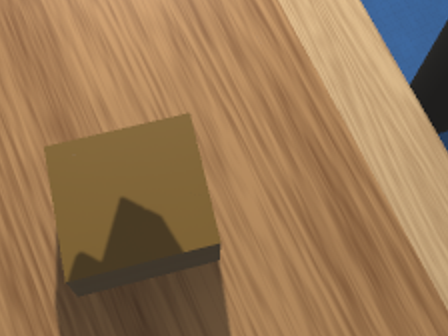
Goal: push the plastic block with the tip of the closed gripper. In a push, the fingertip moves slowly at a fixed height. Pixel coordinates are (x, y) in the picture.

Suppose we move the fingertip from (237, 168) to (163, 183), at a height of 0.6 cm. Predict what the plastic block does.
It slides, and turns counterclockwise by about 30° (seen from above).
